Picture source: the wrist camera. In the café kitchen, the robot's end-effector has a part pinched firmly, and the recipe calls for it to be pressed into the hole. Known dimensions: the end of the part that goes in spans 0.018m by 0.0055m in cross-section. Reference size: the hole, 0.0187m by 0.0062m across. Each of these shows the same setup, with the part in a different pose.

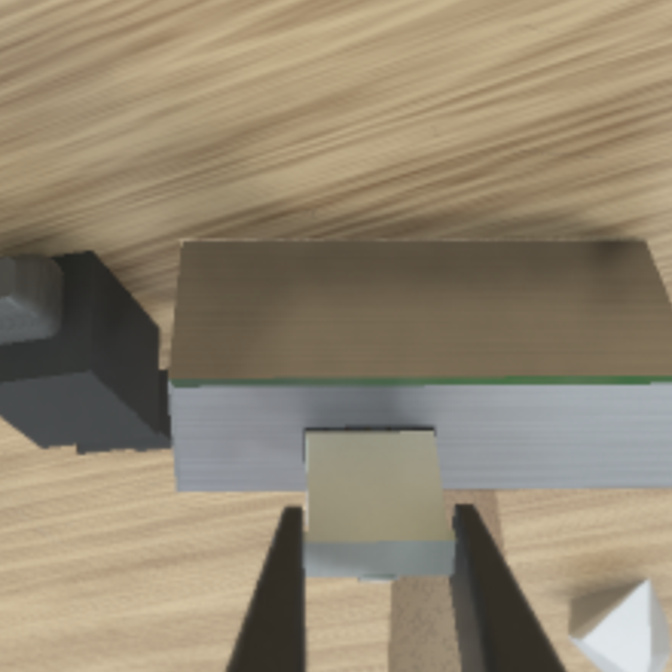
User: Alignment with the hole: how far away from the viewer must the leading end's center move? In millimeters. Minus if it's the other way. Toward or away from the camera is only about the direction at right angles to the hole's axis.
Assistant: 0
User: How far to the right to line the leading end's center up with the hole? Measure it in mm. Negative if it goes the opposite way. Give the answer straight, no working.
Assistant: 0
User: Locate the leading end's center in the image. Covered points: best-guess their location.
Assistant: (369, 446)
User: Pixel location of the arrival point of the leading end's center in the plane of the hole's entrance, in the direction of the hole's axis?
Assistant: (369, 444)
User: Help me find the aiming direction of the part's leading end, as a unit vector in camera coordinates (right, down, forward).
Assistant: [-0.03, -0.65, 0.76]
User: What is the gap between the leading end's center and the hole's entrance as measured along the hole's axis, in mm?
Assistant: 0

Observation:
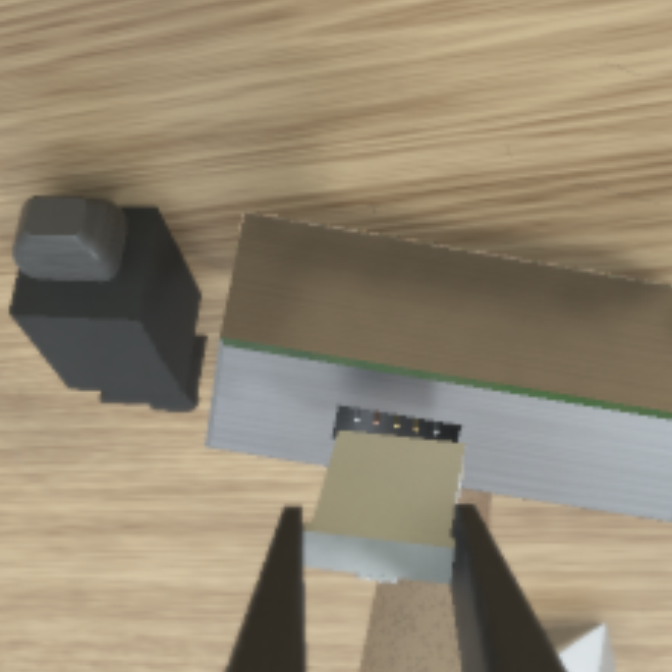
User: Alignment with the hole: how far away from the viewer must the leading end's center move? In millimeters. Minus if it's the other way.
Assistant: 4
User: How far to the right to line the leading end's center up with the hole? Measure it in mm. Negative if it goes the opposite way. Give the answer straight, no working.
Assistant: -1
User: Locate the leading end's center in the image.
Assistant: (401, 451)
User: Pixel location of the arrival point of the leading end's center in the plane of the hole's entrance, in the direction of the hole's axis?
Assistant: (401, 412)
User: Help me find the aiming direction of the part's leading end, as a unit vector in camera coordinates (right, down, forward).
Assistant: [0.17, -0.61, 0.77]
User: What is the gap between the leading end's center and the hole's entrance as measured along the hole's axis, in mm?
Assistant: 10

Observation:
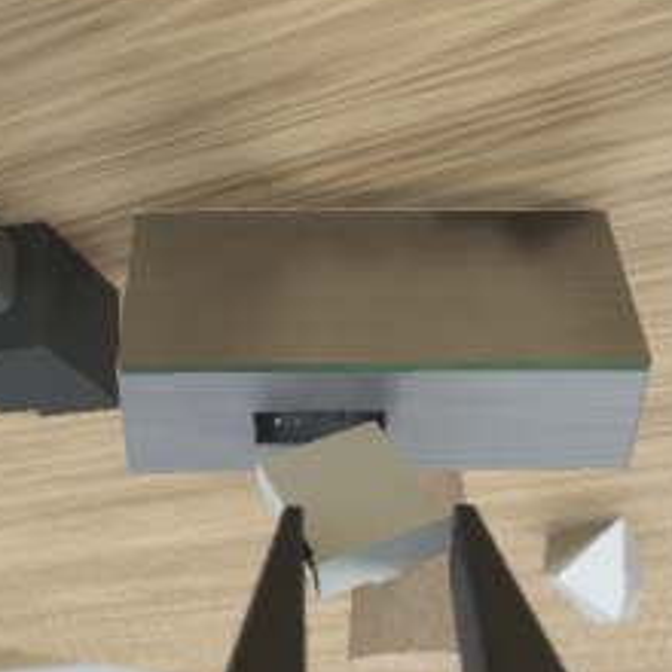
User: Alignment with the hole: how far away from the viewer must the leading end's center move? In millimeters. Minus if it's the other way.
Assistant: -2
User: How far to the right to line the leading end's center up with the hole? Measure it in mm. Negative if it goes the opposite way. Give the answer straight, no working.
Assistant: 1
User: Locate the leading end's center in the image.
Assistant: (317, 454)
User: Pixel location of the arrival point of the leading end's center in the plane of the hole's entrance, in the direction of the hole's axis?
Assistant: (316, 438)
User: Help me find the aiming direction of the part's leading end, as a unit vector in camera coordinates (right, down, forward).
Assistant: [-0.38, -0.59, 0.71]
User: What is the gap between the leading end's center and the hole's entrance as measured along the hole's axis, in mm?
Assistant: 3

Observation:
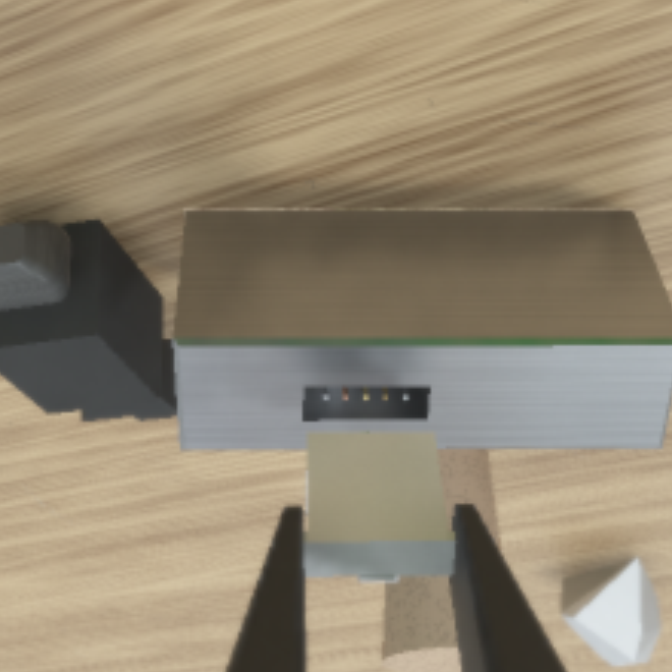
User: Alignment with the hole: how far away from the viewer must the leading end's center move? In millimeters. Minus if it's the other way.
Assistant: 0
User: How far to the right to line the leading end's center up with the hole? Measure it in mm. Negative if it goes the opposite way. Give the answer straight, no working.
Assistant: 0
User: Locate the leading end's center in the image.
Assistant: (370, 446)
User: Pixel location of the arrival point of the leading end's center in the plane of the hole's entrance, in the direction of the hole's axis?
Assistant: (366, 403)
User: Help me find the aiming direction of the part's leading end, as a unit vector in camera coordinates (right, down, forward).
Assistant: [-0.02, -0.65, 0.76]
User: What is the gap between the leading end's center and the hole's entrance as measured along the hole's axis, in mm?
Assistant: 11

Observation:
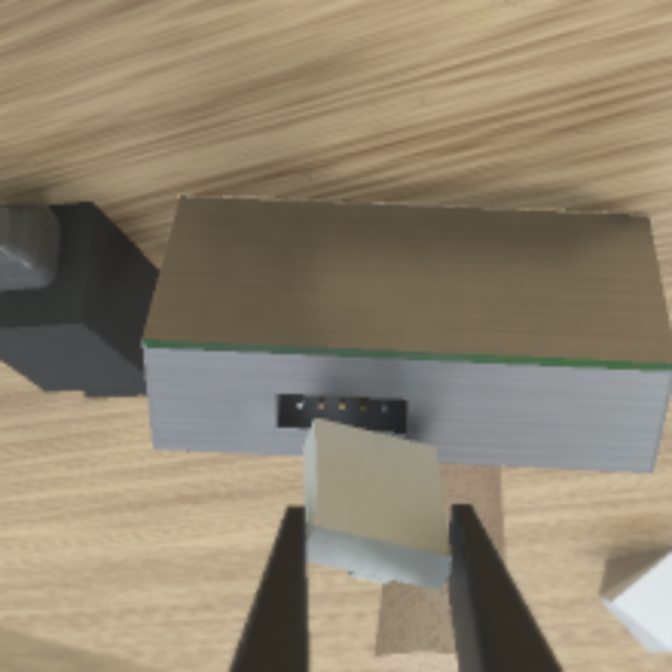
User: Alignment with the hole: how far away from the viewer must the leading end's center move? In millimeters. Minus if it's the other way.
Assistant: -3
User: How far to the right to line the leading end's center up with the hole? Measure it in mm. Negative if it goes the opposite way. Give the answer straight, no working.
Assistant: -4
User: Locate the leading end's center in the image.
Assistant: (369, 446)
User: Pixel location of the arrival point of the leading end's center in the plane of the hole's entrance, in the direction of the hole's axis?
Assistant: (370, 429)
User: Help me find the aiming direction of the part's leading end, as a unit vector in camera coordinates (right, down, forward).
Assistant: [-0.03, -0.65, 0.76]
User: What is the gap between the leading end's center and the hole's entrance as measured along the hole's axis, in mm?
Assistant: 4

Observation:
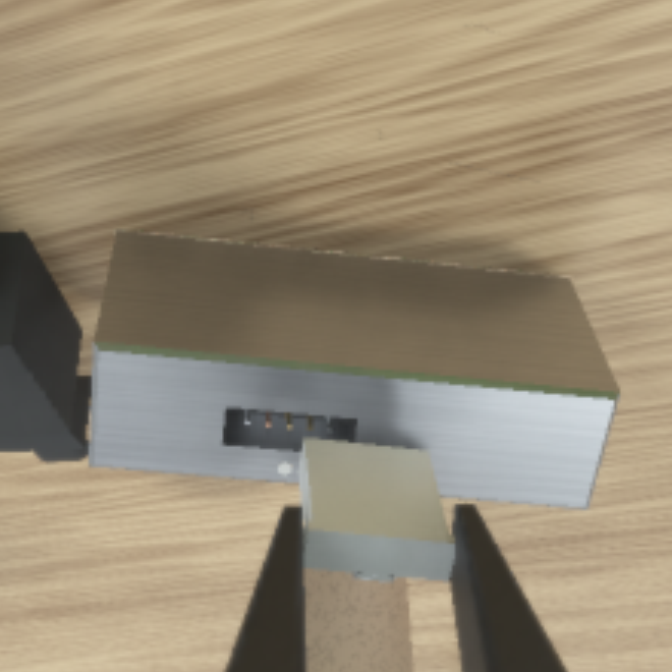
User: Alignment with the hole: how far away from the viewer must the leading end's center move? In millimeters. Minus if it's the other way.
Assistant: -5
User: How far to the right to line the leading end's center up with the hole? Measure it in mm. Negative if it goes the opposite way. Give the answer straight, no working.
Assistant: -10
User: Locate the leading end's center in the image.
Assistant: (363, 459)
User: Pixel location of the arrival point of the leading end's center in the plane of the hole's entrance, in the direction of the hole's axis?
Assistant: (362, 456)
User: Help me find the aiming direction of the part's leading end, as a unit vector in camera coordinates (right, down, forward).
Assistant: [-0.07, -0.56, 0.83]
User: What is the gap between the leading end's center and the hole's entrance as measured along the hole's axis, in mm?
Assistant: 1

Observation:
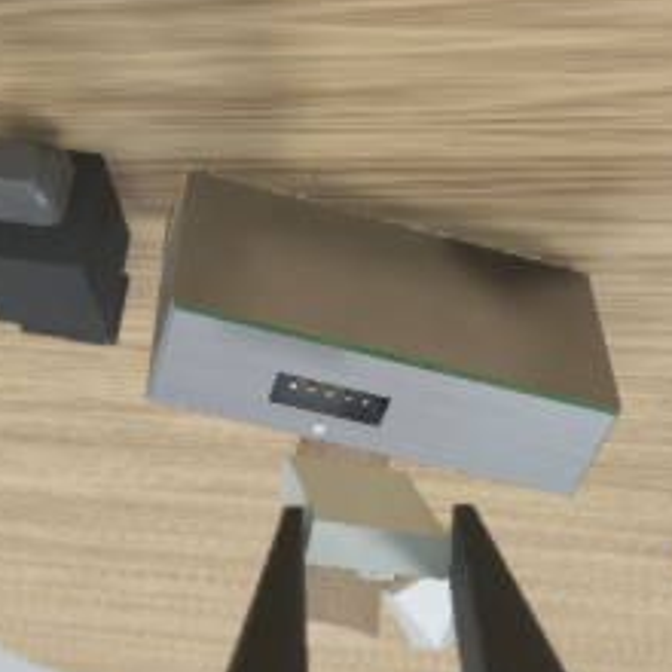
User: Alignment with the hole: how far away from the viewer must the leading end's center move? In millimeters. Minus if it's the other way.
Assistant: 5
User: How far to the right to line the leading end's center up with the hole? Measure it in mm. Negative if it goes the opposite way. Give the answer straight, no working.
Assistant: -2
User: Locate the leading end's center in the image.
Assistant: (341, 479)
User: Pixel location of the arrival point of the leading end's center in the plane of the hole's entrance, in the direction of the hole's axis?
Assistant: (338, 376)
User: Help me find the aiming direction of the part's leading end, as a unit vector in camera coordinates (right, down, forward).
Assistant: [-0.20, -0.42, 0.88]
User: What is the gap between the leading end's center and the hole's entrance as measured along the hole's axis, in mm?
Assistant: 24

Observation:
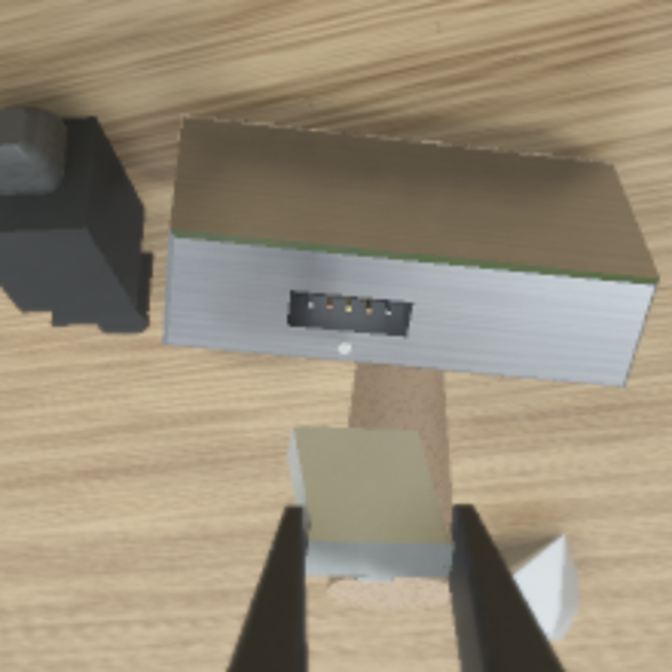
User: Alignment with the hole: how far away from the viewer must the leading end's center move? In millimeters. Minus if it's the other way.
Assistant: -6
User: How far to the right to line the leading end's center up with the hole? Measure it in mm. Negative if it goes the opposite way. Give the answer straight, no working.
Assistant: 1
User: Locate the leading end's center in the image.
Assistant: (352, 442)
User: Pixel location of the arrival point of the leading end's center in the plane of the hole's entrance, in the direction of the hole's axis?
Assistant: (345, 348)
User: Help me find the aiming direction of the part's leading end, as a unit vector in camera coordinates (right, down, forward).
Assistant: [-0.13, -0.68, 0.72]
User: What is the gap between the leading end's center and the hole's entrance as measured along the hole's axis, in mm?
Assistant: 24
